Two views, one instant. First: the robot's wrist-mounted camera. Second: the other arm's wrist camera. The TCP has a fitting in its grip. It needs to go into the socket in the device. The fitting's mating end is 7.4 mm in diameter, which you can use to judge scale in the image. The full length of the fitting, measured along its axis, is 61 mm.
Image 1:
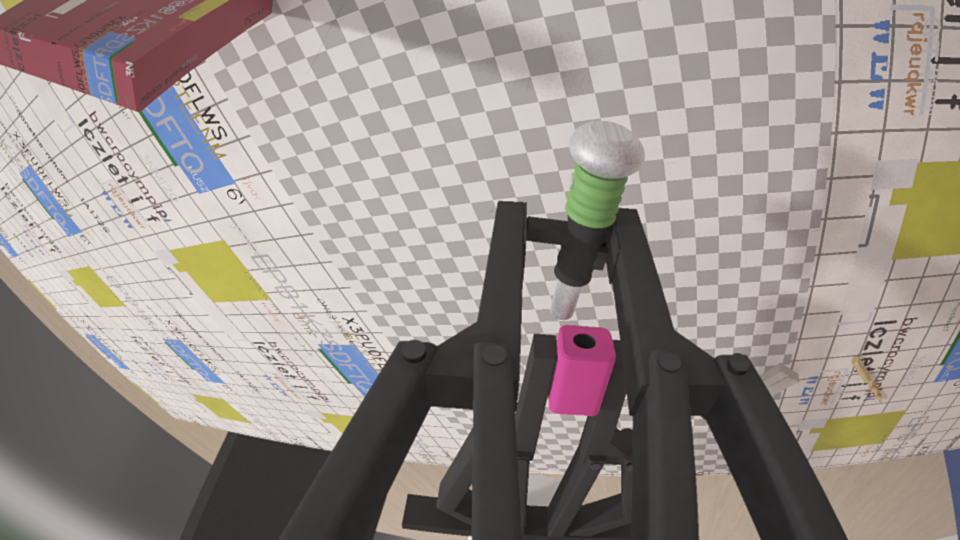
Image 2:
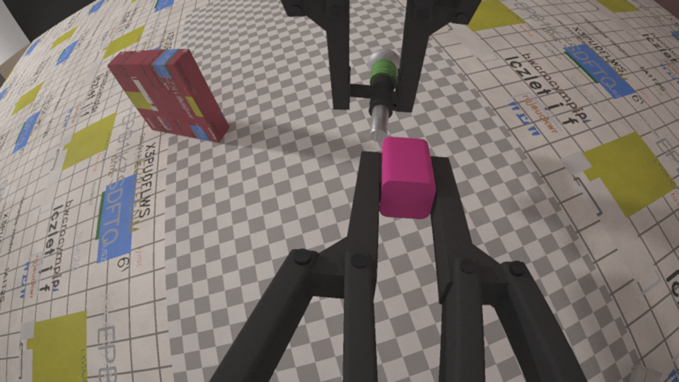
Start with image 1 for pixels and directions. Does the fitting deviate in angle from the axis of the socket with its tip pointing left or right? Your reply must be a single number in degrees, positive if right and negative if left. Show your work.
Tip at (561, 311)
50 mm back along its center line: (601, 171)
If it were straight, that would be at (588, 153)
The difference has a component of 16.0 px right
At about 4.06 px/mm, that's 16.0 / 4.06 = 3.9 mm
Its back end leans asin(3.9 / 50) = 4° that way, so its tip points left
Answer: -4
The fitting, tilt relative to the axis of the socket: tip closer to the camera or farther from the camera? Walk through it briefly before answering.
If it were straight, the fitting would be seen about 53° from end-on
It's seen about 44° from end-on
Its back end leans 53 - 44 = 9° closer to the camera, so its tip points farther from the camera
Answer: farther
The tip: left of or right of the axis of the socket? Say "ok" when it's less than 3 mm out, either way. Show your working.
Tip at (561, 311), socket at (584, 341)
Gap along the axis ≈ 11.3 mm
Pushed straight in, it lands at (556, 339)
Its miss has a component of 28.2 px left
Scale that way ≈ 3.14 px/mm
Offset = 28.2 / 3.14 = 9.0 mm
Answer: left
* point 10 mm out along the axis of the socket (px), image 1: (590, 316)
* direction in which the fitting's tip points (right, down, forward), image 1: [-0.08, 0.72, 0.69]
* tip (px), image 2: (378, 136)
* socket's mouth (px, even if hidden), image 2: (401, 154)
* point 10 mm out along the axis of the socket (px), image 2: (400, 140)
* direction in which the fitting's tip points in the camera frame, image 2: [-0.14, 0.79, -0.60]
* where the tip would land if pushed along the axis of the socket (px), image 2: (378, 152)
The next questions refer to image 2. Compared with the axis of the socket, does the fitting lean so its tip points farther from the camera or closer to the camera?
farther
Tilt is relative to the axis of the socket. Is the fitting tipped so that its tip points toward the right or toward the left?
Its tip points toward the left.
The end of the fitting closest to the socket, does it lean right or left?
It leans left.
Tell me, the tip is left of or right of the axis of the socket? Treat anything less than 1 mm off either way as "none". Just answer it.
left
